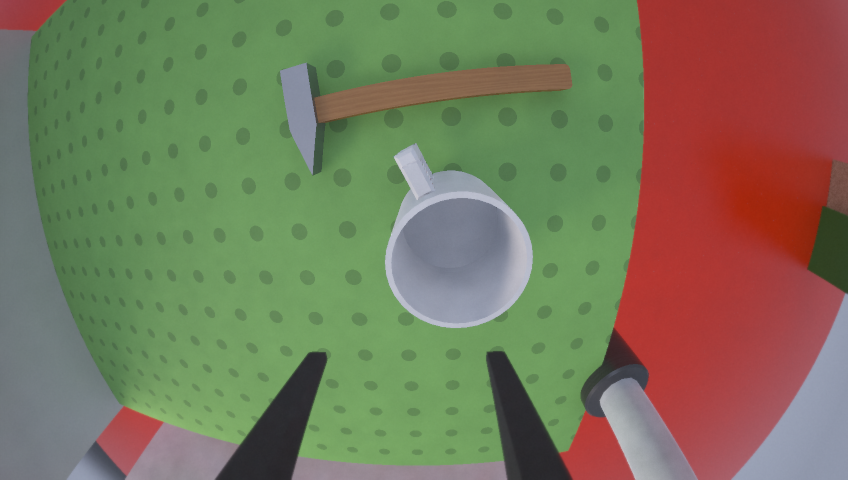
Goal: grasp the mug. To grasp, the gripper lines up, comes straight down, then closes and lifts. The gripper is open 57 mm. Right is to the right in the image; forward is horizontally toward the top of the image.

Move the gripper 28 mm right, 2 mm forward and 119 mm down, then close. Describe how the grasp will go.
A finger hits the mug on the way in.
